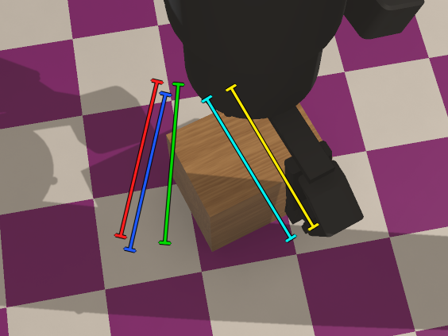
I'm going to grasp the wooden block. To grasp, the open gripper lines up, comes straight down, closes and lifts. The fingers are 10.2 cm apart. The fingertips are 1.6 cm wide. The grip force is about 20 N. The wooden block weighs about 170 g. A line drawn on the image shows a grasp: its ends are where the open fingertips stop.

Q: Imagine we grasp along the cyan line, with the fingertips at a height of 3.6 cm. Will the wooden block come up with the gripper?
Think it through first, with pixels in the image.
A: Open fingertips: [206, 98] and [290, 238]
Way in: clear.
The fingers overlap it by 2.9 cm from their tips.
Width at the pads: 5.5 cm
Once gripped, the pads press on it head-on.
Weight: about 170 g
Center of mass: [247, 167], 0.2 cm horizontally from the middle of where it's gripped
The pads can hold that.
Answer: Yes.
